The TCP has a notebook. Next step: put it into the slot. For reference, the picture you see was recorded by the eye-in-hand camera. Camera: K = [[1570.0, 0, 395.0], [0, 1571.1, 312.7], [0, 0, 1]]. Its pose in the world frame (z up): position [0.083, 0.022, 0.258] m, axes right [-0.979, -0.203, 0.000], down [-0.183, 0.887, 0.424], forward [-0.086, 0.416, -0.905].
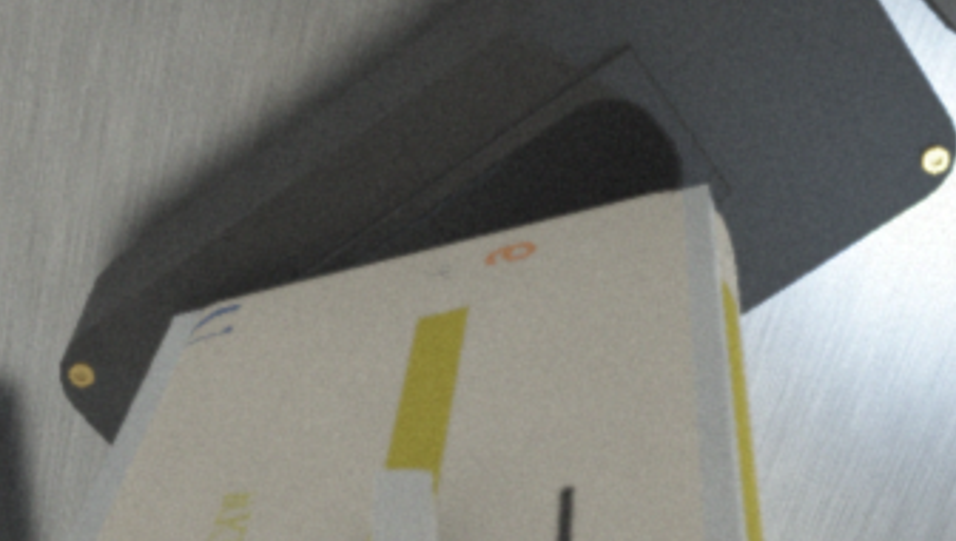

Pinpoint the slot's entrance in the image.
[431, 291]
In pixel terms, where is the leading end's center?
[451, 305]
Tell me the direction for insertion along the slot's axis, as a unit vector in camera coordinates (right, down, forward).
[0.00, -0.42, 0.91]
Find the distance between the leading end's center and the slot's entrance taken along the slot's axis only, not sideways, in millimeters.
8 mm
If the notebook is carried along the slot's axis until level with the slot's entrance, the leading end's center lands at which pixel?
[449, 284]
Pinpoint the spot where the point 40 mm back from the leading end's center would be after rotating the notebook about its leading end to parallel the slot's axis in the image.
[460, 433]
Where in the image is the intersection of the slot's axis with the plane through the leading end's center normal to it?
[432, 312]
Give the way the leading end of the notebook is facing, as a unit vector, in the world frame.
[-0.10, -0.12, -0.99]
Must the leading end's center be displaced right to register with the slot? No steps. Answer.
No
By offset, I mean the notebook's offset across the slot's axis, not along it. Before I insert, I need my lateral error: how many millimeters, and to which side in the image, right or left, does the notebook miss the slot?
3 mm, right
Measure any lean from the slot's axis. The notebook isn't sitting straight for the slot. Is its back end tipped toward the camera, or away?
Away
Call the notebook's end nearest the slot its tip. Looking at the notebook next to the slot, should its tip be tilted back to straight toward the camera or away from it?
Its tip should be tilted back away from the camera.
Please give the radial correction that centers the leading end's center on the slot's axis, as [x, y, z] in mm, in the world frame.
[2.6, 1.8, 0.0]
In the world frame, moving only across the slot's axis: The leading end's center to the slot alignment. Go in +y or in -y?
+y
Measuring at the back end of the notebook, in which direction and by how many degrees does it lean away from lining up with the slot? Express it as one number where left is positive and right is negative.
+8°
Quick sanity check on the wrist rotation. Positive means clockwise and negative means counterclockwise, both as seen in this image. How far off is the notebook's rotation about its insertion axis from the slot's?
18°
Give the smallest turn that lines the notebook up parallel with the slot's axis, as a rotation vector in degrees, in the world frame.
[7, -6, 0]
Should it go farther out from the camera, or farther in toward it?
Farther out from the camera, 1 mm.
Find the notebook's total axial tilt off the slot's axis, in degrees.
9°
